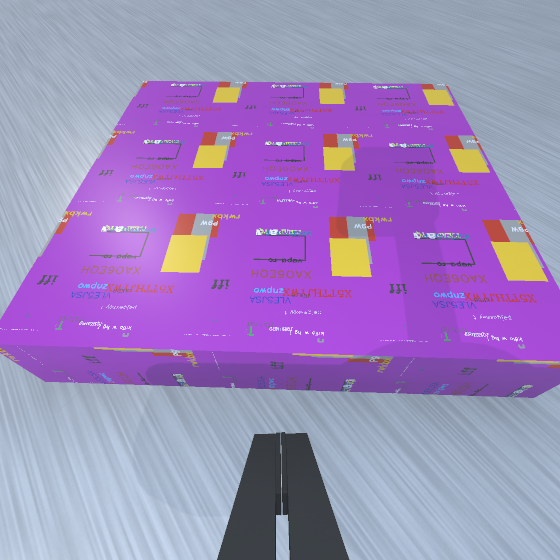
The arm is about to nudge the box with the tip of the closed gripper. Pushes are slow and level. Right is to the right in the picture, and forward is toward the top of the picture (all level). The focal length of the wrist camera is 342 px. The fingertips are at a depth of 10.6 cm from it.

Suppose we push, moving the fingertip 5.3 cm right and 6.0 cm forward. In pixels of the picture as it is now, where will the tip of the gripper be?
(409, 285)

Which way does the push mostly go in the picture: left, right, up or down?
up

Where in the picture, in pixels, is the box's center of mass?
(290, 200)

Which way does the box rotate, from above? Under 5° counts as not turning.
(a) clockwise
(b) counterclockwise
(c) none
b
